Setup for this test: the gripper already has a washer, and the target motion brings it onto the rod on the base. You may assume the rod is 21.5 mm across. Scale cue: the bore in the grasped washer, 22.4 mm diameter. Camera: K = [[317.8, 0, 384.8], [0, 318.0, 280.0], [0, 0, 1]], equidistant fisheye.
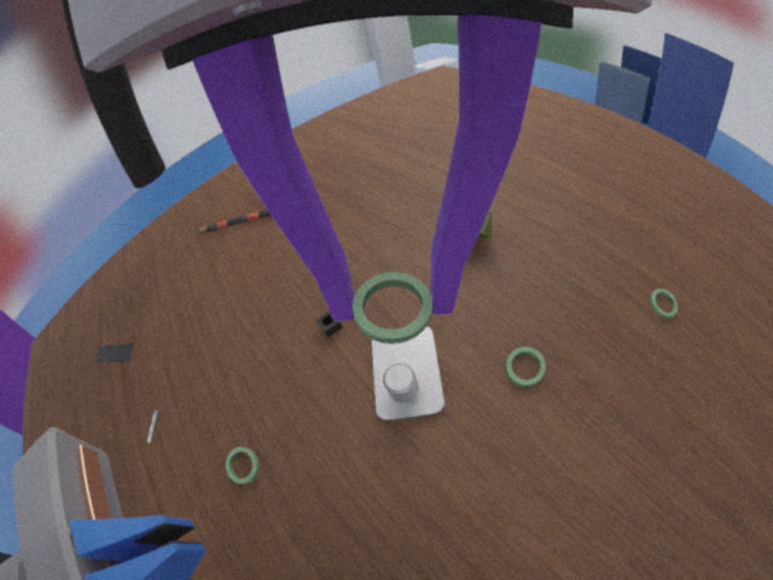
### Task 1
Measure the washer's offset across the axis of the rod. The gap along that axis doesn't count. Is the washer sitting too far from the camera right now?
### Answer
No
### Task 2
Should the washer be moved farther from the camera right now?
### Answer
Yes
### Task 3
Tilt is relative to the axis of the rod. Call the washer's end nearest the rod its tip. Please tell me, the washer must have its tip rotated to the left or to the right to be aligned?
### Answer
To the right.
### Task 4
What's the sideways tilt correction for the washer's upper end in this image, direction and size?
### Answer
Left, 6°
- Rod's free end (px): (398, 377)
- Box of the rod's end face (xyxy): [385, 364, 412, 390]
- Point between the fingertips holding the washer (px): (392, 305)
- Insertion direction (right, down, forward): [0.19, 0.61, 0.77]
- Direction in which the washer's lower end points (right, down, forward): [0.08, 0.62, 0.78]
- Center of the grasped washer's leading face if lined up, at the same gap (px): (363, 298)
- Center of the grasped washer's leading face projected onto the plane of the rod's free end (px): (417, 385)
